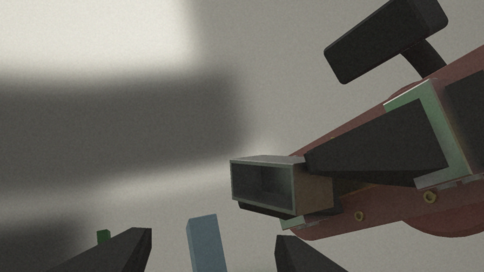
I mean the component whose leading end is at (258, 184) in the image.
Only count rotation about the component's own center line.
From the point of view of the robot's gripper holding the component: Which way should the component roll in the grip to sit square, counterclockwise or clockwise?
Clockwise
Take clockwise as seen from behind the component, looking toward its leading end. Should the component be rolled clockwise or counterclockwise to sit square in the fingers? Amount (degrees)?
21° clockwise
